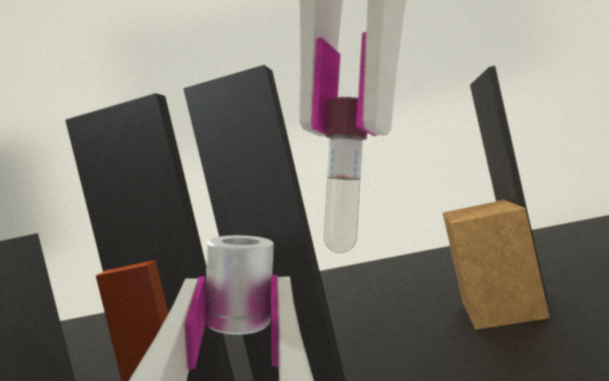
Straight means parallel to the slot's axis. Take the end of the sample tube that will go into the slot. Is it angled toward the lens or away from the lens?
Toward the lens
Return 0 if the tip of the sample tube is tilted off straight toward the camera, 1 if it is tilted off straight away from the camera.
0
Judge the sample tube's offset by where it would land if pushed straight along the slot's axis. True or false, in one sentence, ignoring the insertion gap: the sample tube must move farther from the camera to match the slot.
True, it must move farther from the camera.
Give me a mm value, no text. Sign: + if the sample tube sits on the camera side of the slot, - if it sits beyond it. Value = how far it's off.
12.0
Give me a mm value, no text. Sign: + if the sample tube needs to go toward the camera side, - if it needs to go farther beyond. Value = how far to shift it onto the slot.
-12.0
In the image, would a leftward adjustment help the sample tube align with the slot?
Yes
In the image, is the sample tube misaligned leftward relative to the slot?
No
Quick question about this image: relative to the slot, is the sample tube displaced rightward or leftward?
It's displaced rightward.
